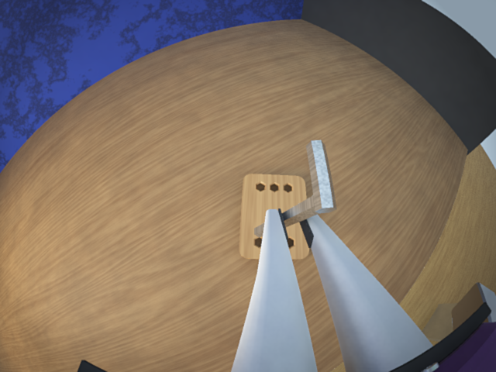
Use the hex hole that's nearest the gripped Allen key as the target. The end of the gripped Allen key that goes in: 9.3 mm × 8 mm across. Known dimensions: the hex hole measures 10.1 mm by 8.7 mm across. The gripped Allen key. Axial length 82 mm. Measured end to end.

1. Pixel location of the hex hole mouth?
(259, 242)
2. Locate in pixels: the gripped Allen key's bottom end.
(258, 231)
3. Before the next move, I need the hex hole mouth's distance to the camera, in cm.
18.4 cm
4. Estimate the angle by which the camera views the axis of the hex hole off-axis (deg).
10
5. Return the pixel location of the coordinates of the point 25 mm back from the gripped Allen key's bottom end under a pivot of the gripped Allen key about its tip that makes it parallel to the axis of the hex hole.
(261, 223)
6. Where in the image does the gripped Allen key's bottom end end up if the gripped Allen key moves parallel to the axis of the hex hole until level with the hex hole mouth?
(256, 239)
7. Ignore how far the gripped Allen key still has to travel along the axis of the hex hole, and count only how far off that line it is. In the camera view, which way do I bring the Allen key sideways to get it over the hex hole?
To the right
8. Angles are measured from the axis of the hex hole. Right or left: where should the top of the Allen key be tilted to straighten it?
left
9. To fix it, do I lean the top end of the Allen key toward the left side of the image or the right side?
Left side
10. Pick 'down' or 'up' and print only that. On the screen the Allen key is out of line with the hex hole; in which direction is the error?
up
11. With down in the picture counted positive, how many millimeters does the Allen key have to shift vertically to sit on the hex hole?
2.2 mm
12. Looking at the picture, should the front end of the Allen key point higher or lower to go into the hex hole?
lower
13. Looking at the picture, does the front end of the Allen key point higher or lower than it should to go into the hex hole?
higher
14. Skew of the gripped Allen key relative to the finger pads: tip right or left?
Left
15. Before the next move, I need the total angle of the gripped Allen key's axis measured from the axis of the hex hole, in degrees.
18
